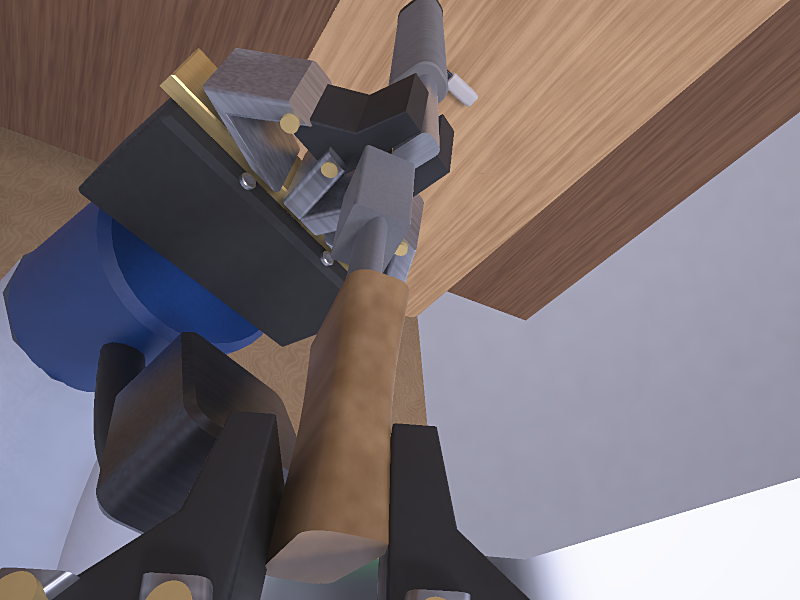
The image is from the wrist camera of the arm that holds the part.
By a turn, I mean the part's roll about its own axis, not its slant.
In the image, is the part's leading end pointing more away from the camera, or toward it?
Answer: Away
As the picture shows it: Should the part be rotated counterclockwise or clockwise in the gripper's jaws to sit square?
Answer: Counterclockwise
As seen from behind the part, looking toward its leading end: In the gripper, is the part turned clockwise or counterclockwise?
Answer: Clockwise
